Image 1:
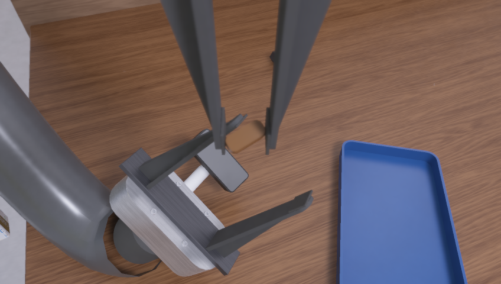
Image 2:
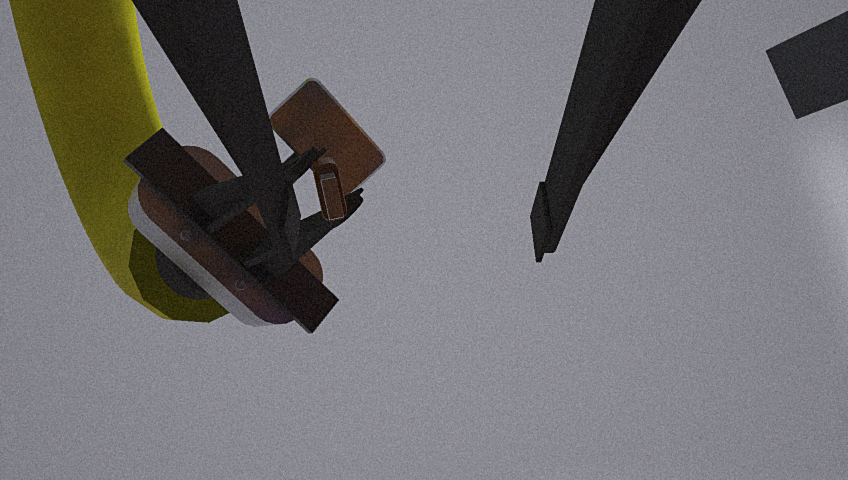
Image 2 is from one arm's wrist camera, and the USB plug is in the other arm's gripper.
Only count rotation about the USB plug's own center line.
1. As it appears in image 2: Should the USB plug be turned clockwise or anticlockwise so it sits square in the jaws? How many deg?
anticlockwise, 31°
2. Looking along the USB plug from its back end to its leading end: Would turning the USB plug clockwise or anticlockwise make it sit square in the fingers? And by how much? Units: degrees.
clockwise, 31°
